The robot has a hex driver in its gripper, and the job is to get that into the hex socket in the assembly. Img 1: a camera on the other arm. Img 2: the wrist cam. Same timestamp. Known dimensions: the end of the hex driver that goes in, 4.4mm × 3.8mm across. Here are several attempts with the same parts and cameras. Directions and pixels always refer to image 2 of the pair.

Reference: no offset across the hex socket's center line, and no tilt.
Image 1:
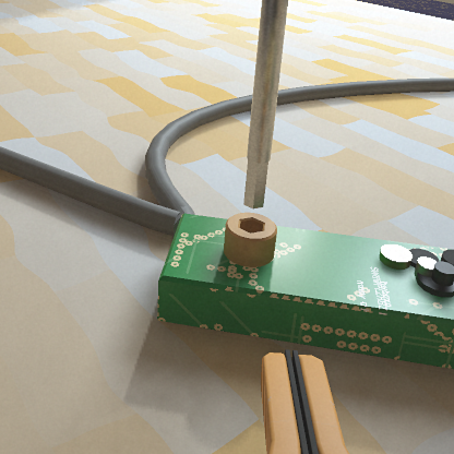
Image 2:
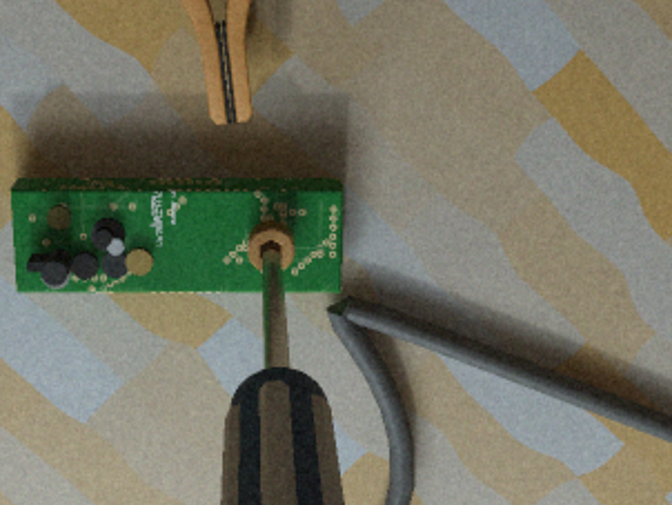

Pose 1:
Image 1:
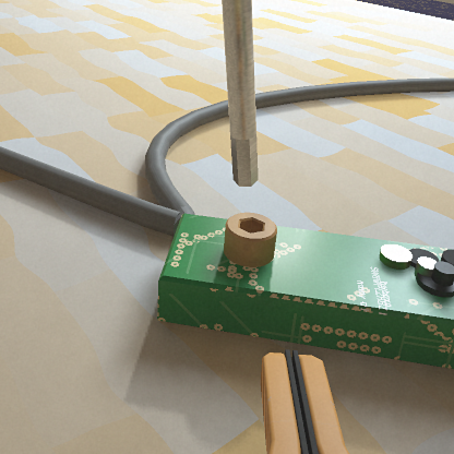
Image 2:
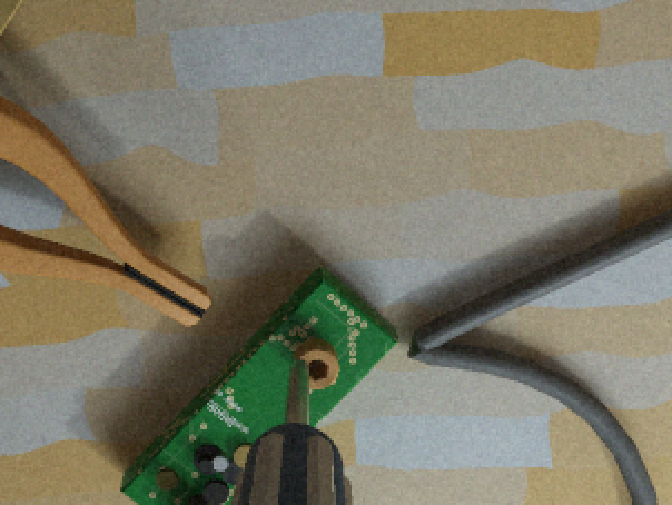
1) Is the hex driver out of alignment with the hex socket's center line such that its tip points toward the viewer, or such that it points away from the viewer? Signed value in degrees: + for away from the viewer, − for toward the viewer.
11
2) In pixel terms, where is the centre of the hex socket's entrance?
(316,369)
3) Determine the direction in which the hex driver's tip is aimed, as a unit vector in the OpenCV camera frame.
[0.05, -0.11, 0.99]

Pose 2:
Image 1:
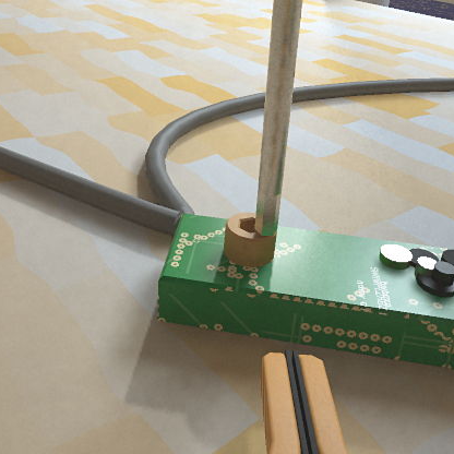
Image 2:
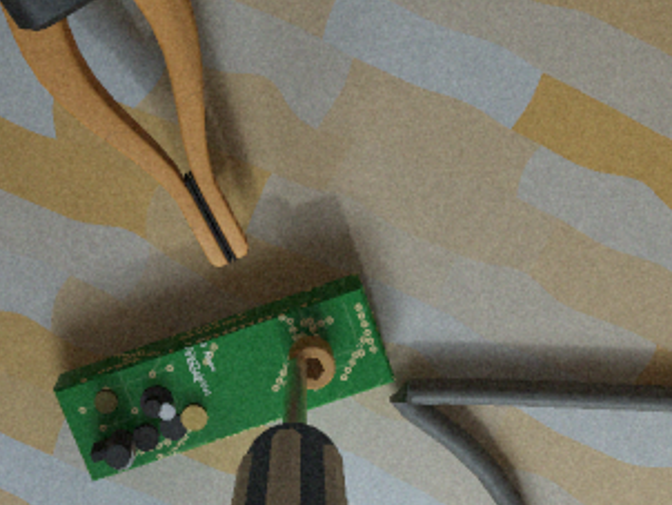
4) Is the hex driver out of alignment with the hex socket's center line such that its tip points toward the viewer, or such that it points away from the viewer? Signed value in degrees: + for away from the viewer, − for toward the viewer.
9
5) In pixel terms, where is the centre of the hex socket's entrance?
(312,368)
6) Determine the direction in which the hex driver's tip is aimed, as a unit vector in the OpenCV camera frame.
[0.04, -0.12, 0.99]

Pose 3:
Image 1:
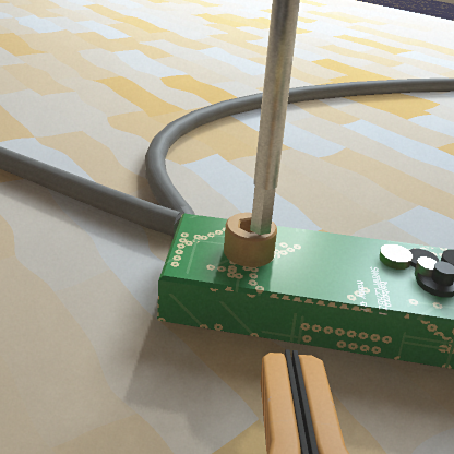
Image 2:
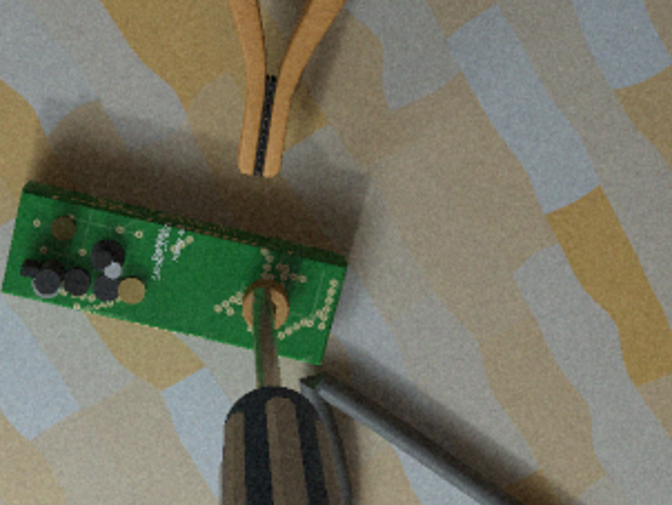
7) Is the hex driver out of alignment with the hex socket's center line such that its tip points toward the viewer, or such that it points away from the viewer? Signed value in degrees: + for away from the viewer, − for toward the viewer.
0
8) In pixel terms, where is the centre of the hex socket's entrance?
(265,309)
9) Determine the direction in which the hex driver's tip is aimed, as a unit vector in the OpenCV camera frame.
[-0.02, -0.24, 0.97]

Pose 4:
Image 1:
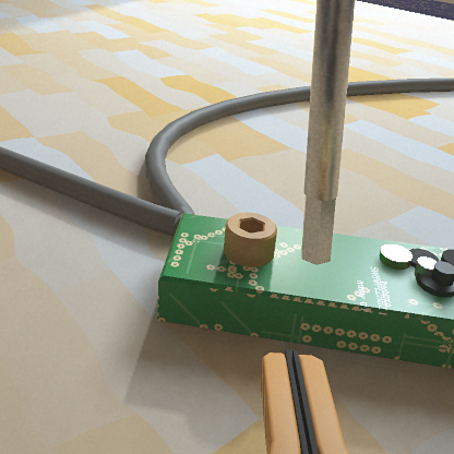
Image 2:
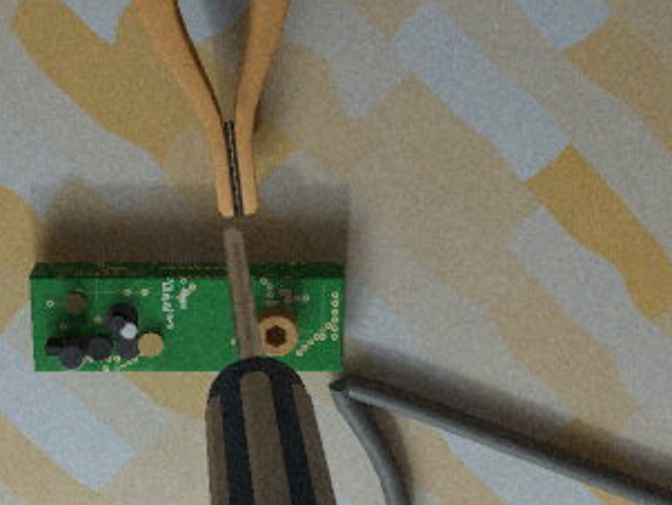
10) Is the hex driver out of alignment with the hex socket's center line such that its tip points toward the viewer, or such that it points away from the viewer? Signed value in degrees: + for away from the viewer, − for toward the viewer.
-2
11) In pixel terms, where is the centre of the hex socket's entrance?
(276,335)
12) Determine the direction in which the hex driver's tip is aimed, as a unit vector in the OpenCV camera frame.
[-0.06, -0.34, 0.94]

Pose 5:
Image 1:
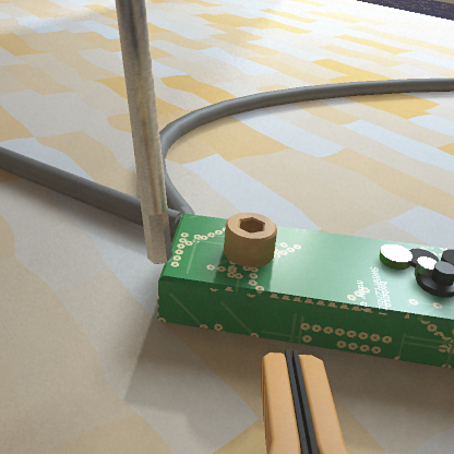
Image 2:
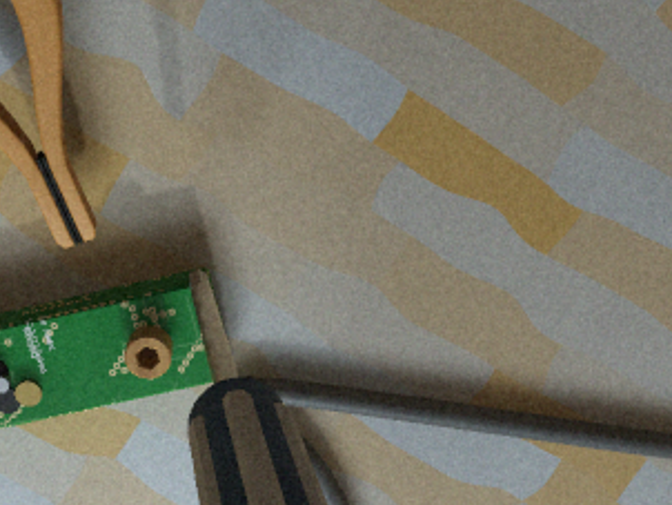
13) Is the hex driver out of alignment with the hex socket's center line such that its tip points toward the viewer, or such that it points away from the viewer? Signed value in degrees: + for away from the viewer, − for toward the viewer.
3
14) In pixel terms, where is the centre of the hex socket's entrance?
(147,357)
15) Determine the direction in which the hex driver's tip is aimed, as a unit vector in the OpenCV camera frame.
[-0.12, -0.27, 0.96]
